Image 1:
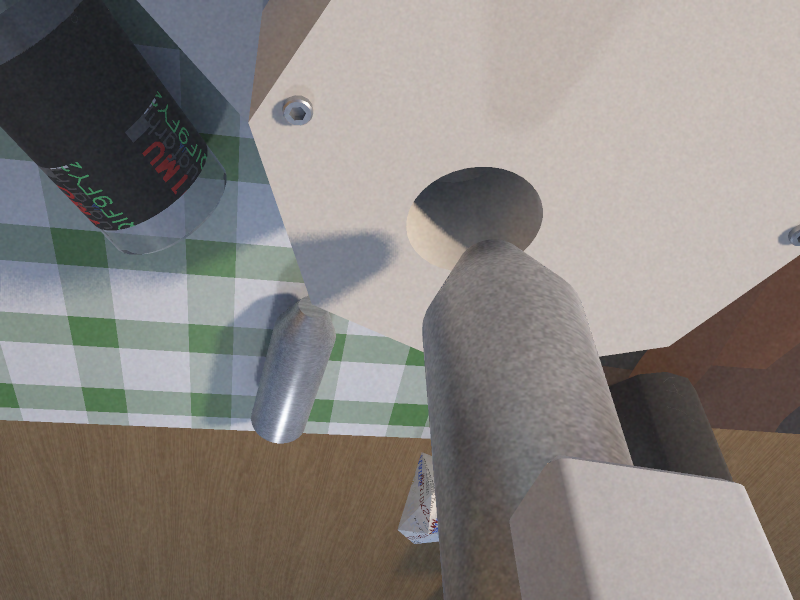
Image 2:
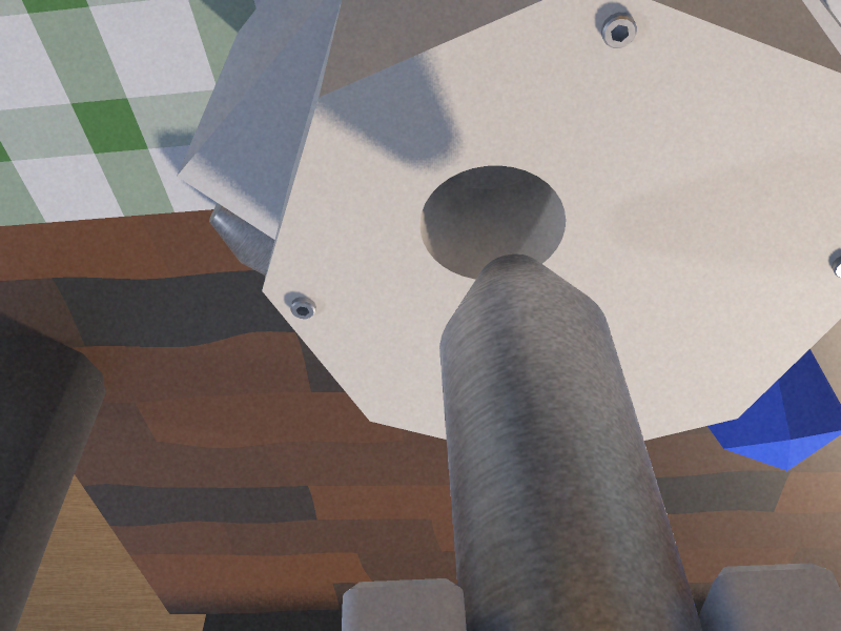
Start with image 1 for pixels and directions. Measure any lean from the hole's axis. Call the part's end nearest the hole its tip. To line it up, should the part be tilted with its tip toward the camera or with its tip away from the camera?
Tilt it 5° with its tip toward the camera.
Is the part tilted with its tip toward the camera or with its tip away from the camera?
It's tilted 5° with its tip away from the camera.
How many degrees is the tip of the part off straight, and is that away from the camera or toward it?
5°, away from the camera
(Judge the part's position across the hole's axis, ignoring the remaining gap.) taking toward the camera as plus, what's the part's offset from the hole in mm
+2.6 mm
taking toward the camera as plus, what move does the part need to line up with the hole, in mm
-2.6 mm
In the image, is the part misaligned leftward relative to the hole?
No
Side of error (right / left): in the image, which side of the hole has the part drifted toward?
Right
